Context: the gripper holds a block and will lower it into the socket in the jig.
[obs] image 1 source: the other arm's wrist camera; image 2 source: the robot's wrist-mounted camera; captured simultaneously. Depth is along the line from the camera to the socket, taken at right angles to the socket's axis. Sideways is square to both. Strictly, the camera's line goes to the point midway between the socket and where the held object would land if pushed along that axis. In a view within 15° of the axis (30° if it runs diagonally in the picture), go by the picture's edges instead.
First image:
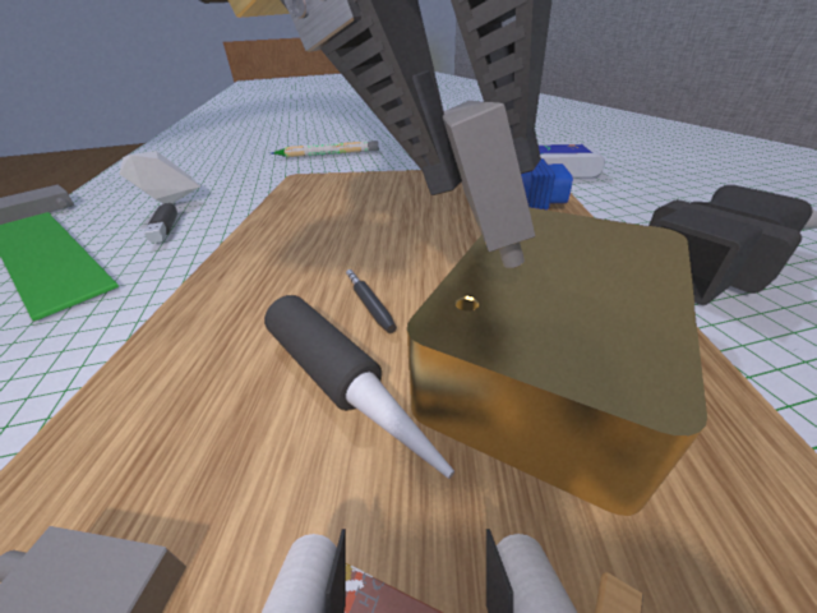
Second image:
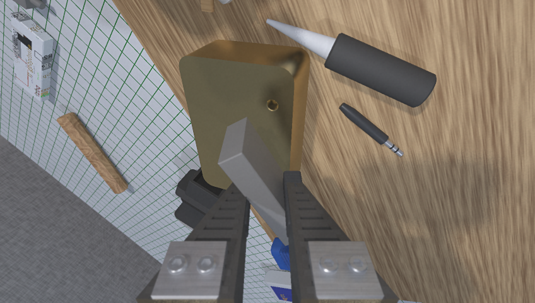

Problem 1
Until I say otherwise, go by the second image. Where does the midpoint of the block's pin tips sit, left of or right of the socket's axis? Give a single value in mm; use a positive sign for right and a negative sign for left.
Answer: 1.7
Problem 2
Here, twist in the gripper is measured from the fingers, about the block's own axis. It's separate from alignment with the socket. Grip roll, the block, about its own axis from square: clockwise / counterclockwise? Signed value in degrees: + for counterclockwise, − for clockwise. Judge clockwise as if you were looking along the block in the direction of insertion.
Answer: 29
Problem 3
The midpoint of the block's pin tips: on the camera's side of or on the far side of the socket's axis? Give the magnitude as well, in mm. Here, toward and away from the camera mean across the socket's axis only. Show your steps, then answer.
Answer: The second image: leading end at [266, 155], socket at [272, 140]
The first image: leading end at [498, 235], socket at [492, 266]
Let g be the gap along the axis, d the offset away from the second image's camera, and s the offset to the right in the second image
s ≈ 1.7 mm
In the second image it looks 8.3 mm out along the axis: 0.64 g + 0.77 d - 0.01 s = 8.3
In the first image it looks 0.7 mm across the axis (right is positive): 0.64 d - 0.77 s = 0.7
Solving: g = 9.2 mm, d = 3.1 mm
Answer: far side, 3.1 mm
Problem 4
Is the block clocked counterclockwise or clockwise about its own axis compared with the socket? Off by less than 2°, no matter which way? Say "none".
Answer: counterclockwise
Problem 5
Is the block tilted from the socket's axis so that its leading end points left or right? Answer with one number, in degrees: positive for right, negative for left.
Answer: -17
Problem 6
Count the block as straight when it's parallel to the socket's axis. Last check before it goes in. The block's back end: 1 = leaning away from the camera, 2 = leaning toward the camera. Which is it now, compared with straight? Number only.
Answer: 2
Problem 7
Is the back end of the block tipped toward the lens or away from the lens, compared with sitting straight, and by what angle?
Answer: Toward the lens, 12°
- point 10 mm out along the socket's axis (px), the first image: [496, 238]
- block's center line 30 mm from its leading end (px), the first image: [470, 136]
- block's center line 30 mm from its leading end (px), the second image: [266, 194]
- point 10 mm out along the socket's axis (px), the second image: [265, 150]
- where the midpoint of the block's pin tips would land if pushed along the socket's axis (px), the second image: [272, 145]
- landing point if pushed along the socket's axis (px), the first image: [495, 261]
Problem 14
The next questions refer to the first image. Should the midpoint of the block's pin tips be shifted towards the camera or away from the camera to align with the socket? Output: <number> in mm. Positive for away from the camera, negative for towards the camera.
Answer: -3.5
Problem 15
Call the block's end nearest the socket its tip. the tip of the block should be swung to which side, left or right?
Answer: left
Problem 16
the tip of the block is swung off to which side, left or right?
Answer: right
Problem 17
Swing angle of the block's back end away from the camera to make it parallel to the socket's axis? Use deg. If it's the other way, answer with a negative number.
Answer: -2
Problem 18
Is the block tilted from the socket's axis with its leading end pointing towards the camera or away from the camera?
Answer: towards
